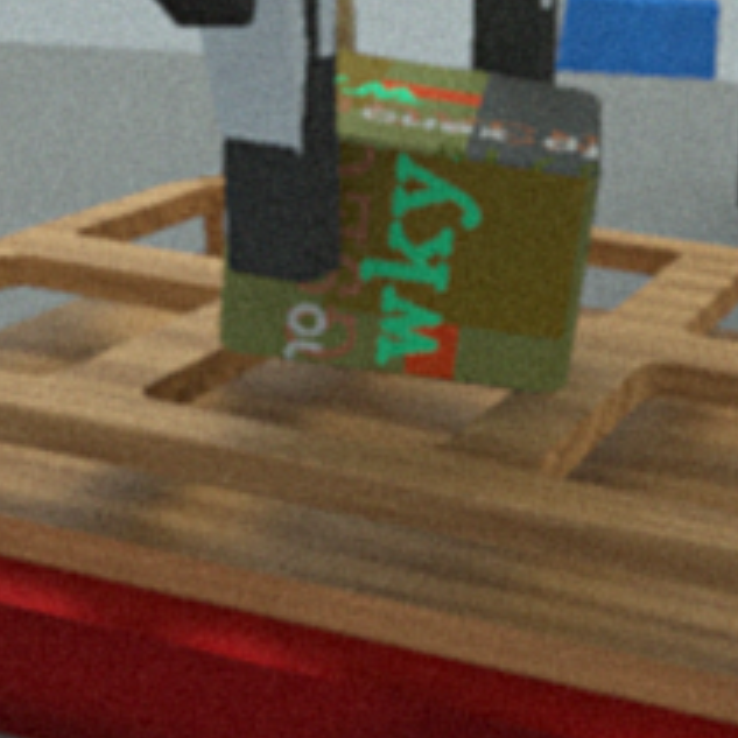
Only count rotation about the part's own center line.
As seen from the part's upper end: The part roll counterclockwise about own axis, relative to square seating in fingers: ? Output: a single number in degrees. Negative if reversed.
24
